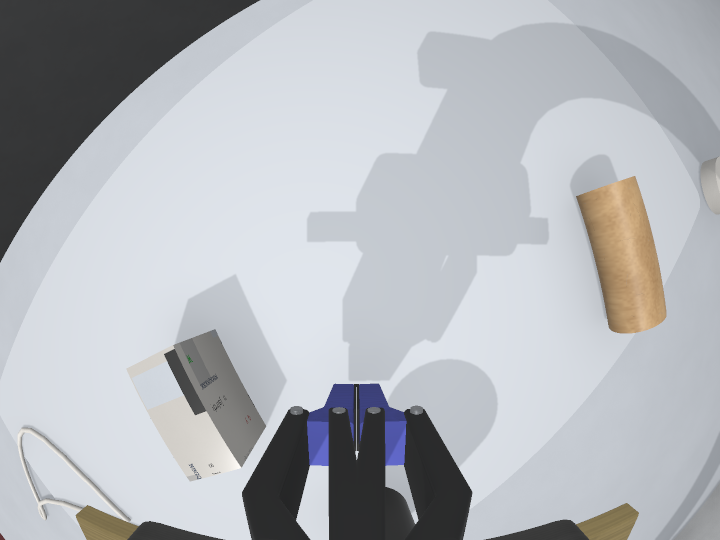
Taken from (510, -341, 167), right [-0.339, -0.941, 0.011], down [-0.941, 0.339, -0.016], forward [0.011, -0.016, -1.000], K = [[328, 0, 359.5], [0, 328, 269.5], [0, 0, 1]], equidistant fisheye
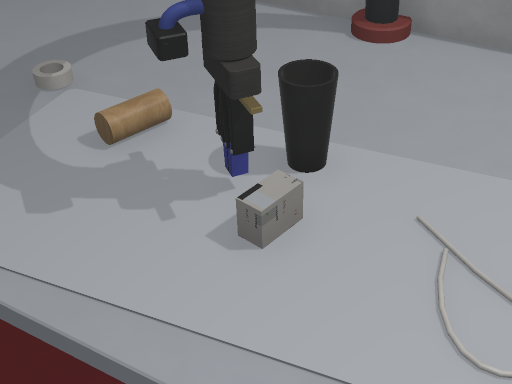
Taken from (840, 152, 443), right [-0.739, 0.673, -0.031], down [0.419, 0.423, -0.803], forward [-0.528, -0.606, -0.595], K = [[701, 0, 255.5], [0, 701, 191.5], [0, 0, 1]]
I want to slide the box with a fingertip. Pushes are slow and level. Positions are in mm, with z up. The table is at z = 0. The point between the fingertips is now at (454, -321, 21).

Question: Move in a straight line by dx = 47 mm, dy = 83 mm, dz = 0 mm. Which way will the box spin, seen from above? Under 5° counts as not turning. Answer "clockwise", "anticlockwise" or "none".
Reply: anticlockwise
